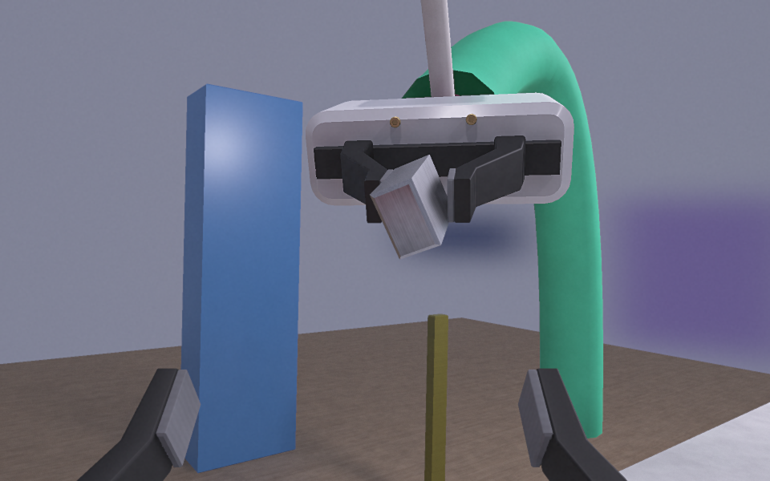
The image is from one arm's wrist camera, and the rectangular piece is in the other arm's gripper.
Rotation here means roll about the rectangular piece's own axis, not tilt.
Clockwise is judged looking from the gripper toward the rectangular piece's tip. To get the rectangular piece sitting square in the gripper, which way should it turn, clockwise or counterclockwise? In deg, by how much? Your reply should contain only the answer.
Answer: counterclockwise, 22 degrees

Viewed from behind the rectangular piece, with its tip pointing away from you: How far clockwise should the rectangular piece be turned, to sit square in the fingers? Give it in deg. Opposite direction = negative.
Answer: -22

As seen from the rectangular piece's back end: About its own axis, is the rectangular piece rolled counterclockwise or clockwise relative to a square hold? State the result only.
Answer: clockwise

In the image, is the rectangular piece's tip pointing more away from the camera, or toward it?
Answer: toward
